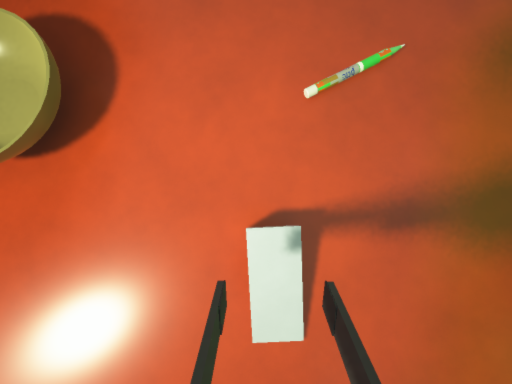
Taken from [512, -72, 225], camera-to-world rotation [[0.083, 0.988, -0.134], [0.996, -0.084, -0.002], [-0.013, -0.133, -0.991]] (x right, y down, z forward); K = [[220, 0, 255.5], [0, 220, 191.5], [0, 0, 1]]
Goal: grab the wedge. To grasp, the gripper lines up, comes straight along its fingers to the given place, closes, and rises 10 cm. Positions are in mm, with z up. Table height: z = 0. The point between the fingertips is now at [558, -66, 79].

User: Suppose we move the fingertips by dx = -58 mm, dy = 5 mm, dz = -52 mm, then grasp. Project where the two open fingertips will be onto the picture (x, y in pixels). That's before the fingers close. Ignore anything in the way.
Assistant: [236, 206] and [304, 206]

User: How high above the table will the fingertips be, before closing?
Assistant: 27 mm

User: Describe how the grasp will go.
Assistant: The fingers miss it, and close on air.
